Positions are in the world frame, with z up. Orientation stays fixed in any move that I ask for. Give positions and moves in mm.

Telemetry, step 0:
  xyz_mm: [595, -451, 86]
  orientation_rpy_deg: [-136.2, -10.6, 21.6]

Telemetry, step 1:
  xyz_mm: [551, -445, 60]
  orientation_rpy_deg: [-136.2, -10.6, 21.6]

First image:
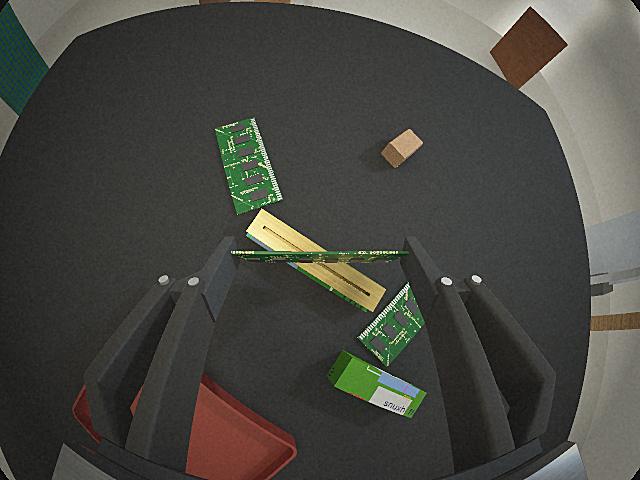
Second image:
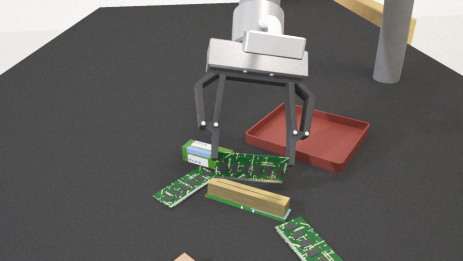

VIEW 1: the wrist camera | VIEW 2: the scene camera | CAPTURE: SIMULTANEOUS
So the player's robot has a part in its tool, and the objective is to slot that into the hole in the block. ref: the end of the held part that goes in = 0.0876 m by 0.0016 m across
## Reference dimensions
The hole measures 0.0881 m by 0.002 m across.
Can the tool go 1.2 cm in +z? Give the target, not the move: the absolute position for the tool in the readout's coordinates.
[551, -445, 72]

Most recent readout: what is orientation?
[-136.2, -10.6, 21.6]

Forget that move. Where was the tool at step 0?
[595, -451, 86]
